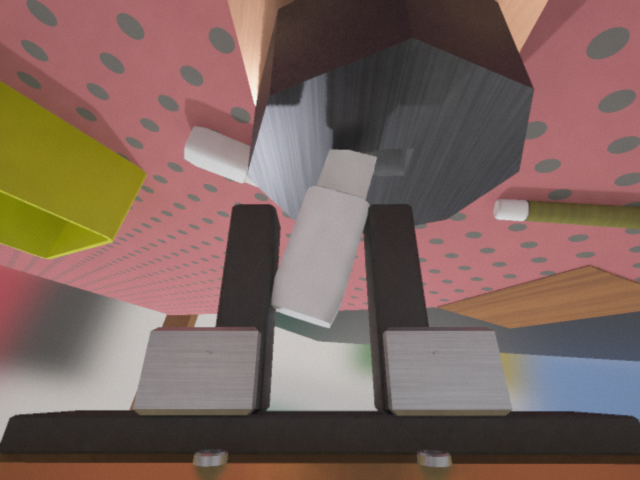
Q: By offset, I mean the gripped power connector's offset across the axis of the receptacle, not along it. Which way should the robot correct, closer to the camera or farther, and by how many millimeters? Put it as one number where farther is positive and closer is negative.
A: +7.2 mm
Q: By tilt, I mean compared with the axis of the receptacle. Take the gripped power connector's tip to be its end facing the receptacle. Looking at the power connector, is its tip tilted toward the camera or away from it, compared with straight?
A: toward
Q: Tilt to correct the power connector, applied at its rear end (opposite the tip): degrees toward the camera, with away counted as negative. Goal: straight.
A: 2°
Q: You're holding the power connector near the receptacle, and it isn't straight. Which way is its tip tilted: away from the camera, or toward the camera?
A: toward
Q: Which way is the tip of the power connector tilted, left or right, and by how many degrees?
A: Right, 18 degrees
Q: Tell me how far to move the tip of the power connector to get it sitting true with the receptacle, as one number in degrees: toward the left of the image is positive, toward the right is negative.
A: 18°
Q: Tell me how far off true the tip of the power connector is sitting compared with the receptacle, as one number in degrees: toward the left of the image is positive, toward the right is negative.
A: -18°
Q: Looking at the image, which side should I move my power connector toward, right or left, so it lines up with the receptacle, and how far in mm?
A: Right, 10.1 mm
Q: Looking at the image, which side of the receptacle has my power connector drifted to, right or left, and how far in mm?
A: Left, 10.1 mm
